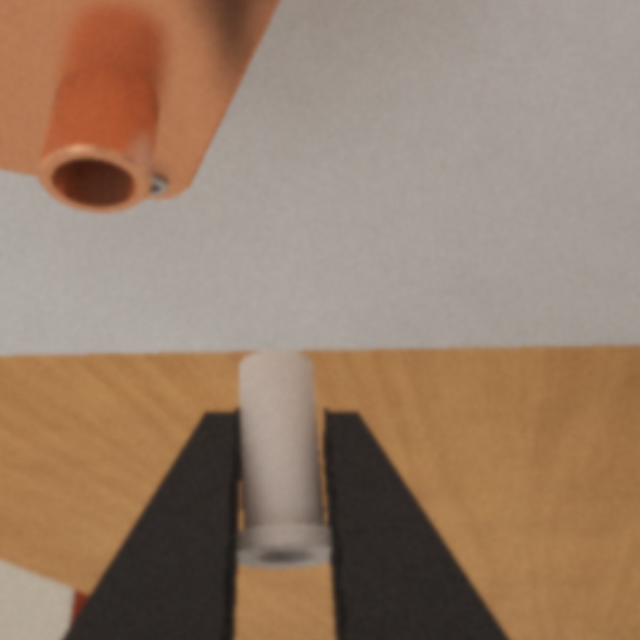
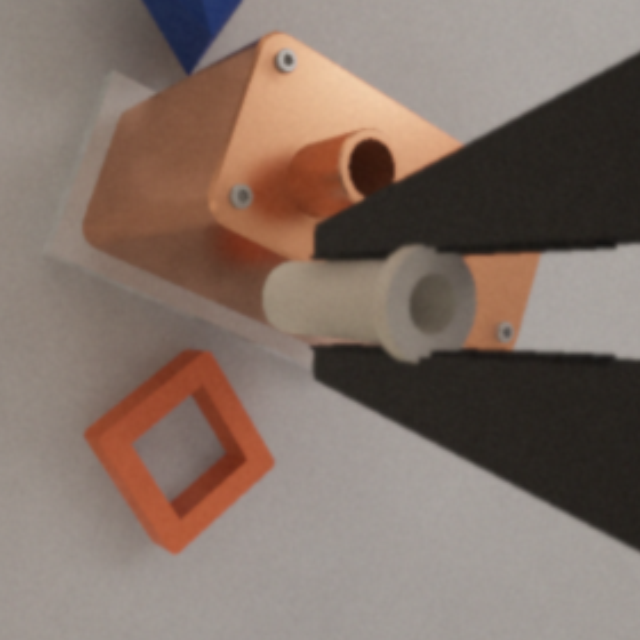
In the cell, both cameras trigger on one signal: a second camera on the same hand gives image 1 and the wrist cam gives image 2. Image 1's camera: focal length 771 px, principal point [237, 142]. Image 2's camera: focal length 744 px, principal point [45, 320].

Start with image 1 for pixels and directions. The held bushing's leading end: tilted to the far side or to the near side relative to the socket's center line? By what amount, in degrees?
far side, 0.4°

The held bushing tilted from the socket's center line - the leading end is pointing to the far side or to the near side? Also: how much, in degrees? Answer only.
far side, 0.4°

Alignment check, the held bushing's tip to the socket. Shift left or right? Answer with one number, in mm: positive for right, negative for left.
-24.0

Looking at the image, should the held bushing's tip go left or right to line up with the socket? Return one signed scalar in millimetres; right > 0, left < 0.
-24.0

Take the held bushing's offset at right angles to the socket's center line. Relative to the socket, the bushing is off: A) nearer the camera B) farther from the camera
B

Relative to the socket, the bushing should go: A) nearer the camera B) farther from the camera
A

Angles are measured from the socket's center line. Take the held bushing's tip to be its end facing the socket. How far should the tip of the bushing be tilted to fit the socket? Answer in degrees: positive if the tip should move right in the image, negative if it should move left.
+2.4°

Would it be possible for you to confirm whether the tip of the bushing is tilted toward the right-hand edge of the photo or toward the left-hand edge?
It is tilted toward the left-hand edge.
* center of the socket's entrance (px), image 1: [94, 183]
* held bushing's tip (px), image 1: [275, 365]
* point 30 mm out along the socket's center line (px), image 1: [49, 445]
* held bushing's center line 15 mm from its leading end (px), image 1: [282, 485]
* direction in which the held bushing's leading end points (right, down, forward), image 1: [-0.02, -0.78, 0.63]
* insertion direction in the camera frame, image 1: [0.02, -0.78, 0.63]
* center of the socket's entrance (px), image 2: [372, 168]
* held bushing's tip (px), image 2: [292, 297]
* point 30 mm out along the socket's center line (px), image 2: [557, 127]
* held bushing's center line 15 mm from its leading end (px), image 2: [377, 301]
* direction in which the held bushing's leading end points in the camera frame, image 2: [-0.36, -0.06, 0.93]
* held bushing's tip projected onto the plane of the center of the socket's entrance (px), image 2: [240, 297]
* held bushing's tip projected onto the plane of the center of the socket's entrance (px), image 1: [274, 285]
